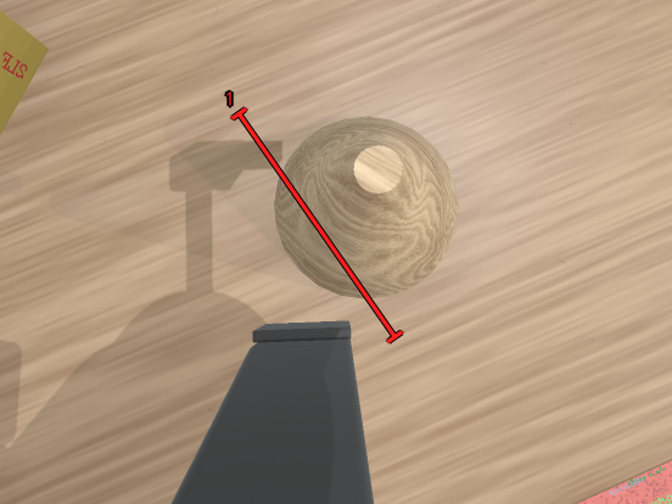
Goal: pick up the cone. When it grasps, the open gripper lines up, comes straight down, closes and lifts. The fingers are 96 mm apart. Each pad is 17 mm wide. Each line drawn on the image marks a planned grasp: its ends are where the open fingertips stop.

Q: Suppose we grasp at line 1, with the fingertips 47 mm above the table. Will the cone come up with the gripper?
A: No
